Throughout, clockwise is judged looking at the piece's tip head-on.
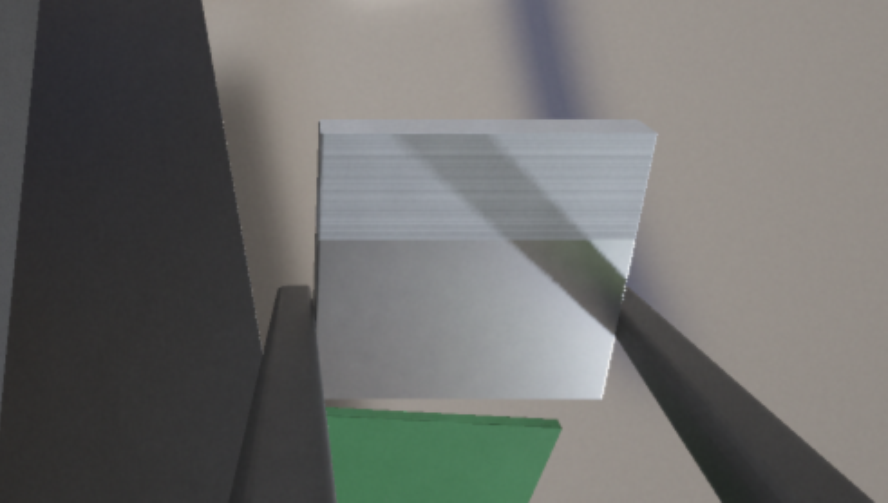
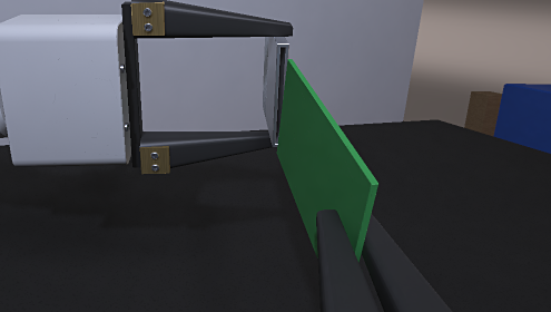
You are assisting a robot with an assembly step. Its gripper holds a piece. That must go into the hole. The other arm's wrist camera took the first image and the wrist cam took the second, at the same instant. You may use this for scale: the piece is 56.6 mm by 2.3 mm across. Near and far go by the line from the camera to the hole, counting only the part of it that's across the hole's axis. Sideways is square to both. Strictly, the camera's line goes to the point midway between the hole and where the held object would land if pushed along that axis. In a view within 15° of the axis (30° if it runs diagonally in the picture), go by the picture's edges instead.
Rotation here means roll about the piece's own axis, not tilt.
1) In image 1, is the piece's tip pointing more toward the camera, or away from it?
toward

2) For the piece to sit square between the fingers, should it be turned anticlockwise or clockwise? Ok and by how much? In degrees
2 degrees clockwise
